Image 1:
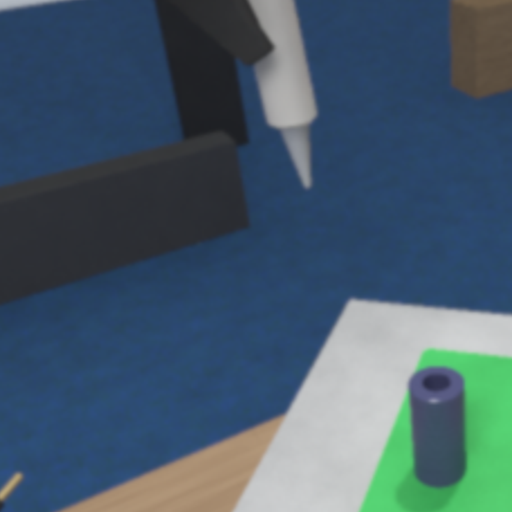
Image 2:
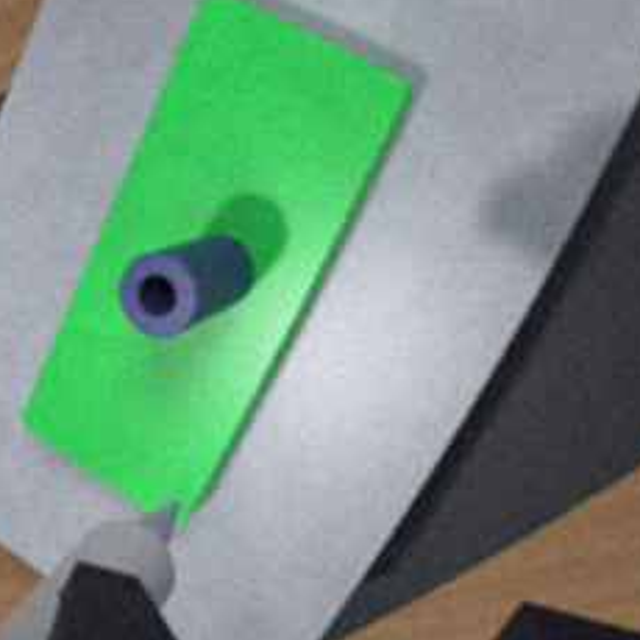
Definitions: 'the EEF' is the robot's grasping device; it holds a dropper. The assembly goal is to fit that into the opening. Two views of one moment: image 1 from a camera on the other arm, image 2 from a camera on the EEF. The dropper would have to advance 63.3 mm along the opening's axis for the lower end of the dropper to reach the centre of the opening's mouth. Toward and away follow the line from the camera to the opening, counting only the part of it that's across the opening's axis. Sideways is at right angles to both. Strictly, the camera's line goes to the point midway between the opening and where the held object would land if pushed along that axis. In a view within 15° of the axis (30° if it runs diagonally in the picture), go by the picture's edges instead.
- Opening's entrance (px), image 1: (436, 382)
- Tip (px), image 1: (307, 185)
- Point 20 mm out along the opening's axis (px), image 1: (434, 330)
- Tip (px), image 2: (175, 504)
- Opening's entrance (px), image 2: (156, 295)
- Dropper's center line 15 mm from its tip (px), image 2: (139, 550)
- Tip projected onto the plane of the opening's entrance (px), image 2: (297, 394)
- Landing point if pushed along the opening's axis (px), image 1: (330, 365)

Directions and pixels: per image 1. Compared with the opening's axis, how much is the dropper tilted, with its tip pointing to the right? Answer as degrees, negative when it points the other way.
5.2

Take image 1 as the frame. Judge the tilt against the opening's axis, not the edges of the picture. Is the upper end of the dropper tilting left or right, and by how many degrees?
Left, 5.2 degrees

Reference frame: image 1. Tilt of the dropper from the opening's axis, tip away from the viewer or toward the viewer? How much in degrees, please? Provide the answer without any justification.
Toward, 2.6°

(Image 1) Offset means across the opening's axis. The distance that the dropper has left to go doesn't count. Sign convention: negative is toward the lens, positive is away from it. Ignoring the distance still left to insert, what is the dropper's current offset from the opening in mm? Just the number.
14

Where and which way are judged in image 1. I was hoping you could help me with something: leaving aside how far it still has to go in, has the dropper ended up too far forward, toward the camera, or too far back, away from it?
back
